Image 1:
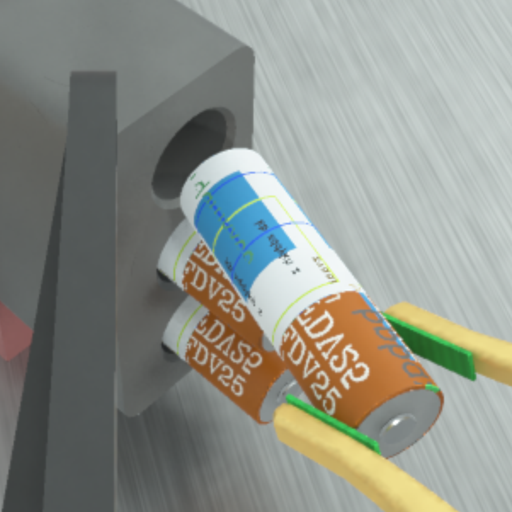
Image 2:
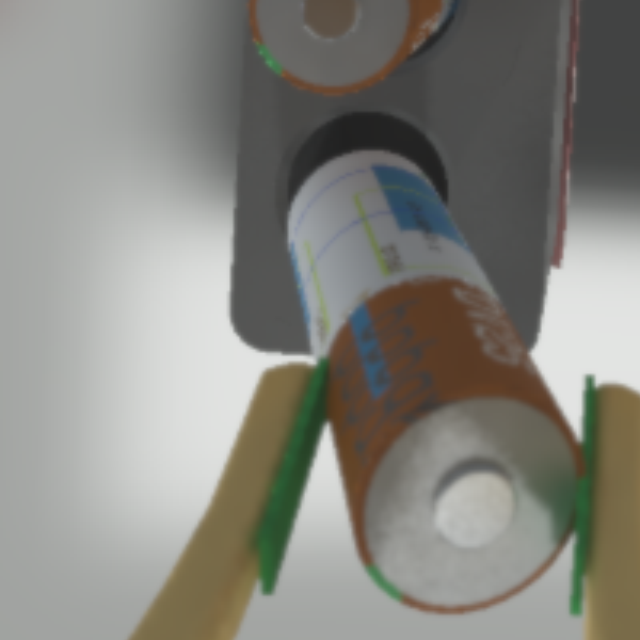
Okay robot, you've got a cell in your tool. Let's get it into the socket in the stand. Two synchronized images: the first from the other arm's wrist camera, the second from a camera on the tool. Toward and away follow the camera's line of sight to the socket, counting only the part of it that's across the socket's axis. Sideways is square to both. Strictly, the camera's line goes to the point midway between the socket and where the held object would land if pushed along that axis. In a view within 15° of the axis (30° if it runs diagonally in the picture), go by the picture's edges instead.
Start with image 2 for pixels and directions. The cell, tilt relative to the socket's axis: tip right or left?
left

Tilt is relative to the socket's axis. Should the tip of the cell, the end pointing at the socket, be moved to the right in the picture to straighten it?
Yes

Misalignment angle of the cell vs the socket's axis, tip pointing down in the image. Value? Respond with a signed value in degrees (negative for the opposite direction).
-4.7

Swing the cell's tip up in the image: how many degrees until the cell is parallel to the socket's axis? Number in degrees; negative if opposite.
-4.7

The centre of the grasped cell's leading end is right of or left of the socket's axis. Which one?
right

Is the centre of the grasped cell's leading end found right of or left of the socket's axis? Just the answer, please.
right

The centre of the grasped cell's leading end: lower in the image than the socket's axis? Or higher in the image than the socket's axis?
lower

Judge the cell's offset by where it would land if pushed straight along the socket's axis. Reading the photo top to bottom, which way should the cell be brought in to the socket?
Toward the top
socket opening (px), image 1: [194, 158]
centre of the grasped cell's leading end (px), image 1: [222, 185]
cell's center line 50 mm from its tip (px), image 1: [339, 347]
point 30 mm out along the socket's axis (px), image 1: [294, 231]
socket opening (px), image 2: [365, 194]
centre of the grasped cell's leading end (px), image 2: [364, 223]
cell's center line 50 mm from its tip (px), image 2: [431, 393]
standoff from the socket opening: 10.8 mm
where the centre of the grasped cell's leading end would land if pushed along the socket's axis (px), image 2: [379, 202]
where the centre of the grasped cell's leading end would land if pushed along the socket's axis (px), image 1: [188, 160]

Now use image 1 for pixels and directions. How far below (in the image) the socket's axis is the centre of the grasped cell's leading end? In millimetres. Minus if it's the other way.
1.1

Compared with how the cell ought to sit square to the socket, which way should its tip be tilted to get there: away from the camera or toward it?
Toward it

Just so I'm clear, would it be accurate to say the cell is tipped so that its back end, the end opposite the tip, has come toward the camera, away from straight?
Yes

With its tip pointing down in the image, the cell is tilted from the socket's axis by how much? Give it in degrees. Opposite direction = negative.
-13.9

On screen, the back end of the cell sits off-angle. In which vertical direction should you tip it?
Up
